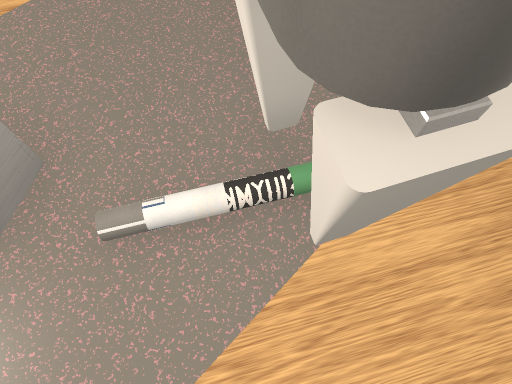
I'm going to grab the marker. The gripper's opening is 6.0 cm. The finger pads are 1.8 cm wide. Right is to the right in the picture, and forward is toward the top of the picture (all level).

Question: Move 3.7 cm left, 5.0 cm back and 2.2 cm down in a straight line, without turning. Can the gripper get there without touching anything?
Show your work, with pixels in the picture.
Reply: Path of the gripper's tip: (303, 174) to (231, 281)
Height above the table: 1.9 cm to -0.4 cm
After 3.3 cm, a finger hits the marker at (237, 180).
Answer: No
